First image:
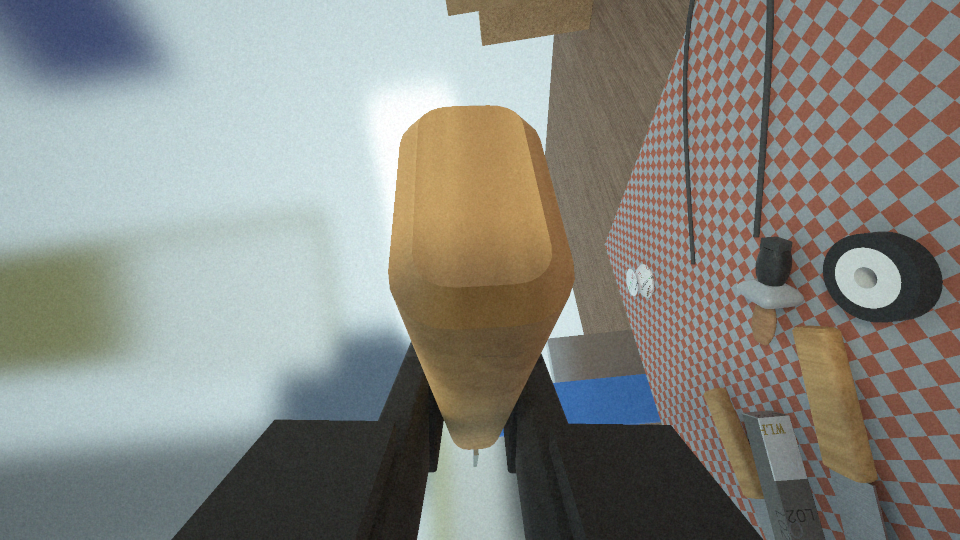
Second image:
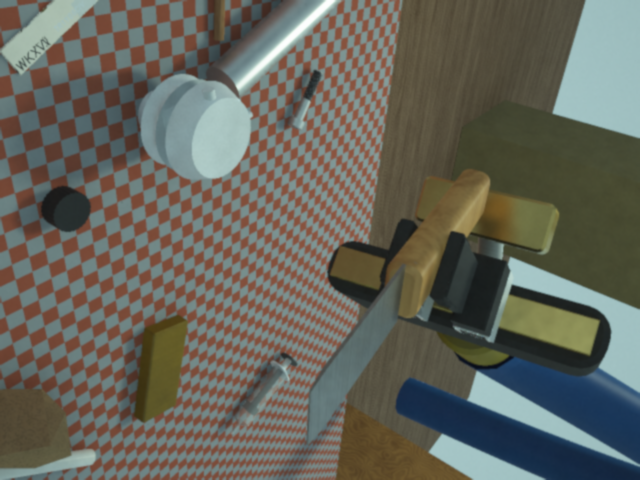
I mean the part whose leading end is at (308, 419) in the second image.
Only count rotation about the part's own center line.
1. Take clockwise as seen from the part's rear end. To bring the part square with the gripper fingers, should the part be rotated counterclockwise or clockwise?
clockwise

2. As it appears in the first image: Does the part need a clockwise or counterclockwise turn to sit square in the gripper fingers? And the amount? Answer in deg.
clockwise, 4°
